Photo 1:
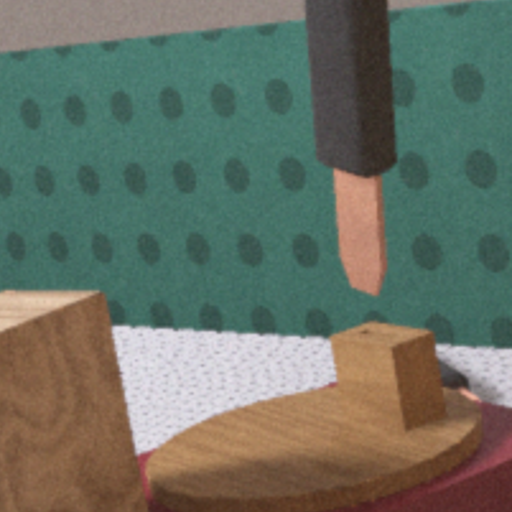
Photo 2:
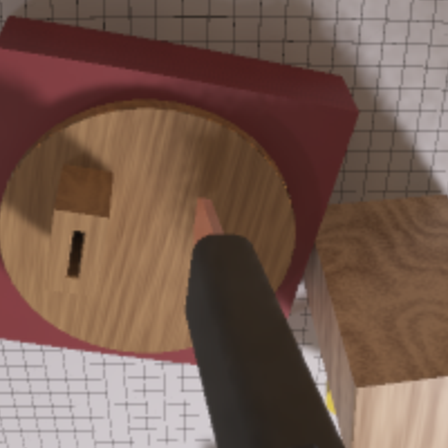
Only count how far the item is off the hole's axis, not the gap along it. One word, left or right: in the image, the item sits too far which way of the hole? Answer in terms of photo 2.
right
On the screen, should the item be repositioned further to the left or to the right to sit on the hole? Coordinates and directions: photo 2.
It should be repositioned further to the left.
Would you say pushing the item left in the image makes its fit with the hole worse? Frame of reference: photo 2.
No
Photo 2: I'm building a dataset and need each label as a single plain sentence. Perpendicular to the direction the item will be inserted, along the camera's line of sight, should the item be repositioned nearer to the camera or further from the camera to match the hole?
It should be repositioned further from the camera.
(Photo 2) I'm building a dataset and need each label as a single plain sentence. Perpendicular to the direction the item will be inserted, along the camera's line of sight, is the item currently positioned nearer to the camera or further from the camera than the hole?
It is positioned nearer to the camera.
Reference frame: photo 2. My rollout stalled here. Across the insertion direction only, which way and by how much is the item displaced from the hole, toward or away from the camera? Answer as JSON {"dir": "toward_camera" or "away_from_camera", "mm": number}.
{"dir": "toward_camera", "mm": 30.2}
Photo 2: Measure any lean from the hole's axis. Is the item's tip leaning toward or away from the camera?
It's leaning away from the camera.
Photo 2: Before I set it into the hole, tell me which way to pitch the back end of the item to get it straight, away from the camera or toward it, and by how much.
Away from the camera by 12°
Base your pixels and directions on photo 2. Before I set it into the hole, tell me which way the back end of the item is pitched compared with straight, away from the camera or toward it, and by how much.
Toward the camera by 12°
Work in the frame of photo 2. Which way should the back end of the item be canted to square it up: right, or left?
It should be canted left.
